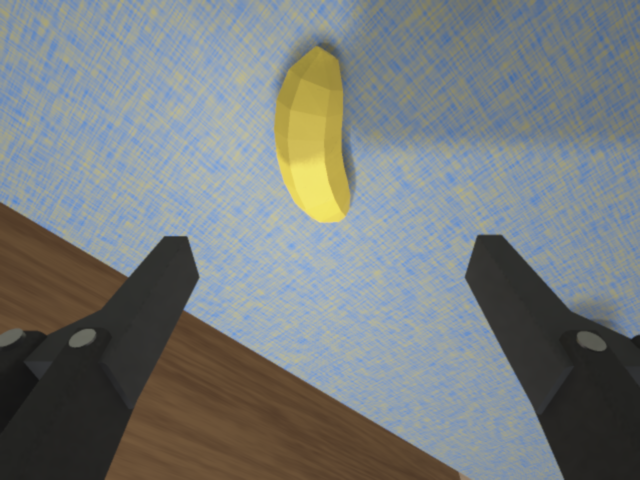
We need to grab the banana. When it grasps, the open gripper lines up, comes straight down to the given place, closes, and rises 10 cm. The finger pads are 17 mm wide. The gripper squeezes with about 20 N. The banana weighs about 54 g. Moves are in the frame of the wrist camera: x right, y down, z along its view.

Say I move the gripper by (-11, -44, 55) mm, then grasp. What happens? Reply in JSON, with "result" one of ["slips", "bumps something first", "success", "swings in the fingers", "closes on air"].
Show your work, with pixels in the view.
Open fingertips: (215, 162) and (395, 160)
Their height above the table: 34 mm
Way in: clear.
Between the pads: nothing. They close 4 mm short of it.
Answer: {"result": "closes on air"}
